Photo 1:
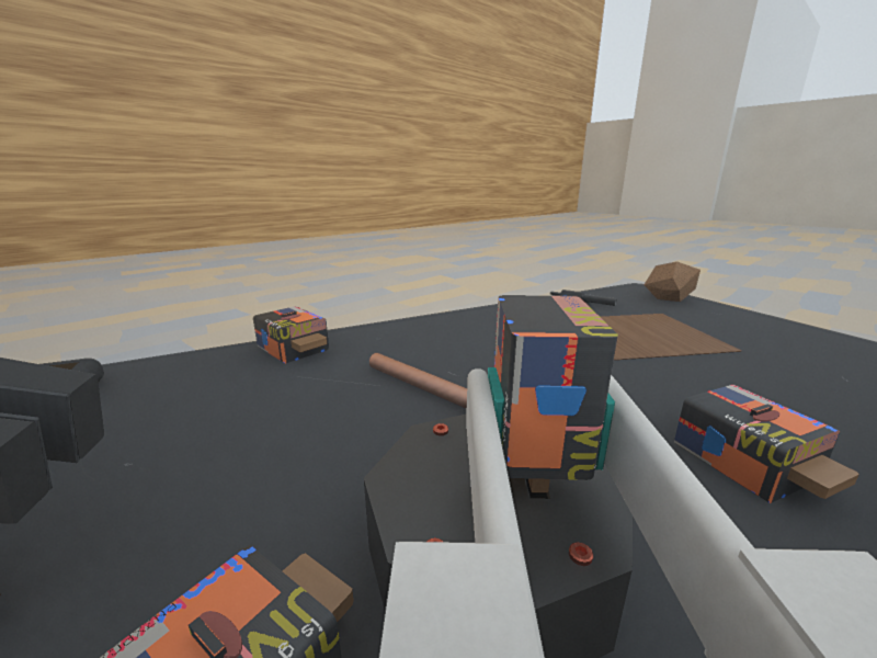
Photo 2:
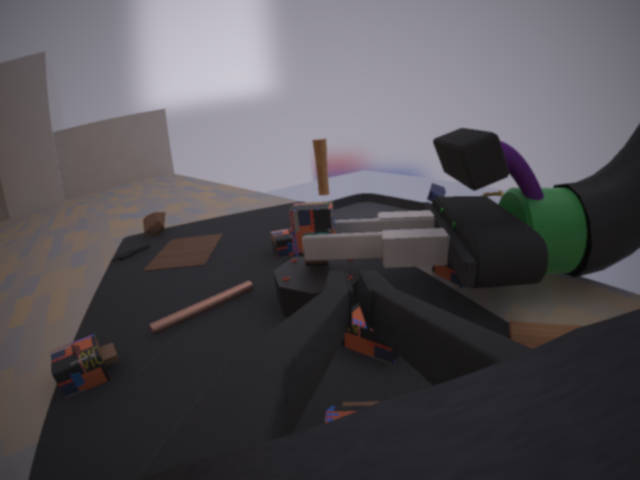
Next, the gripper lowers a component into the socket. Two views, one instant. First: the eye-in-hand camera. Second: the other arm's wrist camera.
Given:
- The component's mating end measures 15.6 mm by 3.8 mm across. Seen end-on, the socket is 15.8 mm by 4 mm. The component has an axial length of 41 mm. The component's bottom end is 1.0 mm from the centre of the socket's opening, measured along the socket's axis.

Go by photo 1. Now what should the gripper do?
It's lined up and straight, so guide it straight in.
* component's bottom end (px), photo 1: [533, 470]
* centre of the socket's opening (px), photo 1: [533, 473]
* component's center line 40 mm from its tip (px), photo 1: [549, 315]
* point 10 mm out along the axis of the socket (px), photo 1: [536, 439]
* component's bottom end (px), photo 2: [316, 262]
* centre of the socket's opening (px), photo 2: [316, 264]
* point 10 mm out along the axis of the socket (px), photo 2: [315, 250]
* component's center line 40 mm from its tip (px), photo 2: [311, 206]
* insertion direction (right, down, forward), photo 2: [0.08, 0.93, 0.35]
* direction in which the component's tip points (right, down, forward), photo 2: [0.08, 0.93, 0.35]
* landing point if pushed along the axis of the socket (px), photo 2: [316, 264]
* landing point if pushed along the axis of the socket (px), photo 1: [533, 473]
